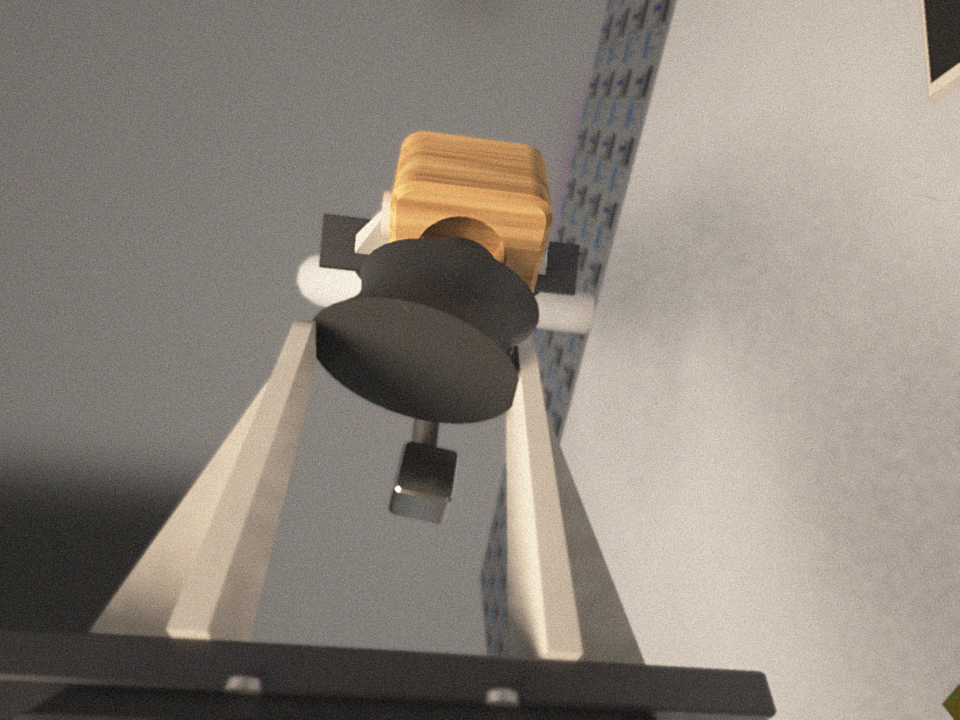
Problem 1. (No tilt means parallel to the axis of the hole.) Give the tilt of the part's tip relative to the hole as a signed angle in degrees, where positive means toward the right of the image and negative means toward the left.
+13°
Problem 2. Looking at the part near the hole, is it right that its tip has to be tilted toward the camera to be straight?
Yes
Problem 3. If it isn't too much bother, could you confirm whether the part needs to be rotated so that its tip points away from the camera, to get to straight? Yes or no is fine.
No
